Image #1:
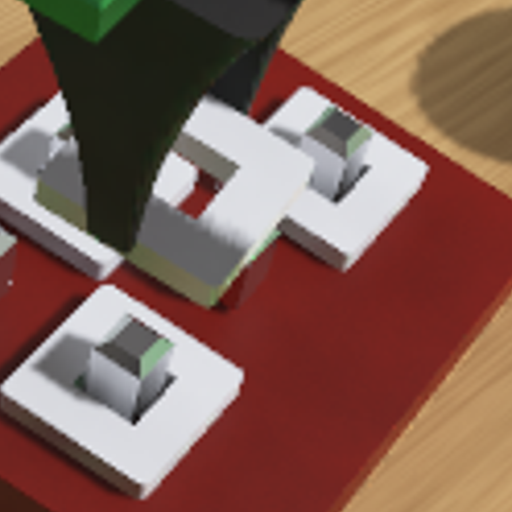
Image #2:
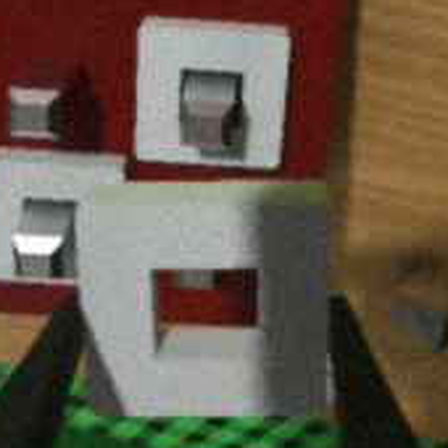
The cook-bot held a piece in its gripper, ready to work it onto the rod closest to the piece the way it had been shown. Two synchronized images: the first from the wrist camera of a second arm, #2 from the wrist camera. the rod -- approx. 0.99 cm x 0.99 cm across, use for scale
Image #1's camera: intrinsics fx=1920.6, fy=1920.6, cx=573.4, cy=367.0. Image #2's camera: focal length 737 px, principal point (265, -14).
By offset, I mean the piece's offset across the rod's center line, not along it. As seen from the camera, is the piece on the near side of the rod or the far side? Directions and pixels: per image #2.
near
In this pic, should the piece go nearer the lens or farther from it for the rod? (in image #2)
Farther
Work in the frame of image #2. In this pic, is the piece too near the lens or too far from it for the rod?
Too near
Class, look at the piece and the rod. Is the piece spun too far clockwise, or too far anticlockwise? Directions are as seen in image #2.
anticlockwise
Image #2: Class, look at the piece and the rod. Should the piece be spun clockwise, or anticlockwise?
clockwise
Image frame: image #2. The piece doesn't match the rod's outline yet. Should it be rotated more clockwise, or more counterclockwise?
It should be rotated more clockwise.
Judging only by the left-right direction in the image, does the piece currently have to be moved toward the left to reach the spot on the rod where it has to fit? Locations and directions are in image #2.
Yes
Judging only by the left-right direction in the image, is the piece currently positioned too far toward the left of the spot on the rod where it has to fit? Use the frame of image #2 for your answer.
No
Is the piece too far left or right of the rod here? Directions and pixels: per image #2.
right
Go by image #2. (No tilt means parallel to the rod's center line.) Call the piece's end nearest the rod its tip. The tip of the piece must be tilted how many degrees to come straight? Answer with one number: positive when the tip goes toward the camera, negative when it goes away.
+3°
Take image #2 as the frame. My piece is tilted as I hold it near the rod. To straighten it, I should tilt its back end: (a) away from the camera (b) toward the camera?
a
